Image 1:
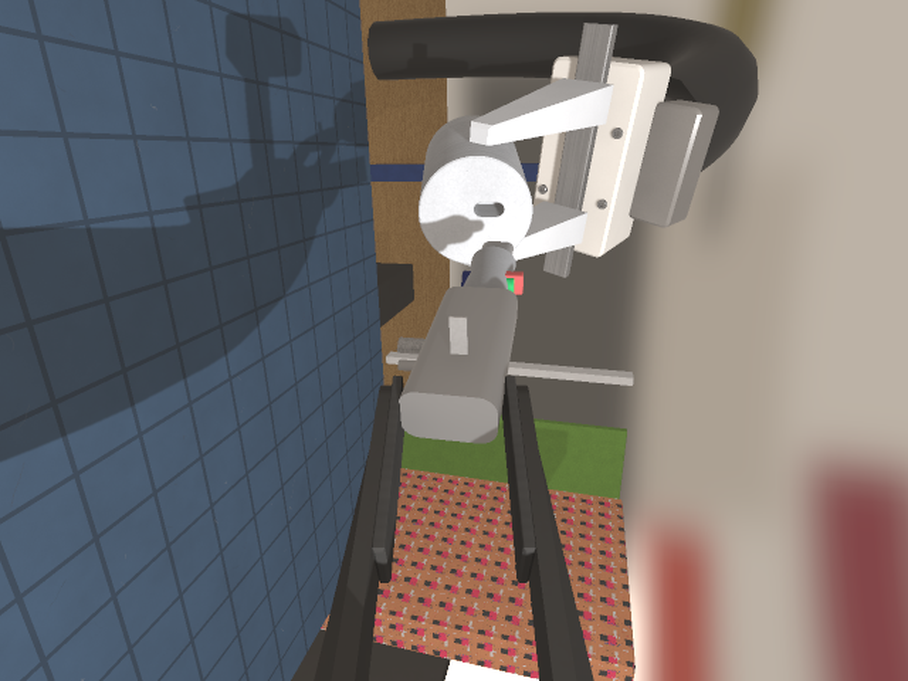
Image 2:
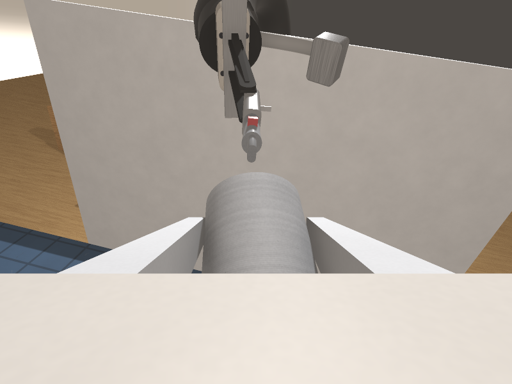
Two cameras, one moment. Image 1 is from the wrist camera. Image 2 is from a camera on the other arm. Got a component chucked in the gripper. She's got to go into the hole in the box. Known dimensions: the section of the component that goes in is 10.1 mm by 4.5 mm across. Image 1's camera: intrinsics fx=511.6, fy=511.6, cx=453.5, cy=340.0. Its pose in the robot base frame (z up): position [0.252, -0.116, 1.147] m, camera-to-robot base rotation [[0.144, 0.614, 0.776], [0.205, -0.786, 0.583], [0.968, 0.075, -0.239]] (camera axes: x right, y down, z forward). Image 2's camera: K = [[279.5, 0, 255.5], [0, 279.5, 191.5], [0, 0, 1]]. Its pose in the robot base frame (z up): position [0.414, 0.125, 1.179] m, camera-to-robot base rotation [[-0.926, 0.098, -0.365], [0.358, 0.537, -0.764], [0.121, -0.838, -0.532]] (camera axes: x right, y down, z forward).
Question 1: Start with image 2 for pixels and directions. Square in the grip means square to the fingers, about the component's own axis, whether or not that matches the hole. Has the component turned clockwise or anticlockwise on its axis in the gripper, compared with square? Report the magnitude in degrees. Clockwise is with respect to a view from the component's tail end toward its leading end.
2° anticlockwise

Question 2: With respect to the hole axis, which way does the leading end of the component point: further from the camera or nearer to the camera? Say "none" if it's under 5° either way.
Nearer

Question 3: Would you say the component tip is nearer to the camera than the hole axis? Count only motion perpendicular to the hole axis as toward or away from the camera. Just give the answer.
Yes

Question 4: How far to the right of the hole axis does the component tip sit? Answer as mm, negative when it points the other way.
-0.6

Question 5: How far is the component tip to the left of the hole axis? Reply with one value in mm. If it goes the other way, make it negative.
0.6
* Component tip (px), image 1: (498, 247)
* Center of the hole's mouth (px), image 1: (488, 209)
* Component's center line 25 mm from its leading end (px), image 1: (487, 282)
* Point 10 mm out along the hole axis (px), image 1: (490, 221)
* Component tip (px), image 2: (251, 154)
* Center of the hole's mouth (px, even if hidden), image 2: (257, 198)
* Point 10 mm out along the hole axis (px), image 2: (256, 182)
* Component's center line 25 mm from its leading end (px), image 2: (251, 133)
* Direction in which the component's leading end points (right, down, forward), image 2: [0.02, 0.59, -0.81]
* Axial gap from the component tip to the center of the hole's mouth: 28.7 mm
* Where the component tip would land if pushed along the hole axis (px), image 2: (256, 196)
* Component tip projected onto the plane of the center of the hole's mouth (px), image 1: (492, 212)

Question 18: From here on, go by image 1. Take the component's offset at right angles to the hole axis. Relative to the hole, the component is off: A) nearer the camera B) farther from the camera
B

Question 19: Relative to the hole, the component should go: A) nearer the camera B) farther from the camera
A

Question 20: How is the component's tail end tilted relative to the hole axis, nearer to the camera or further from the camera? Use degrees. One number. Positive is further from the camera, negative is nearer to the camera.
-6
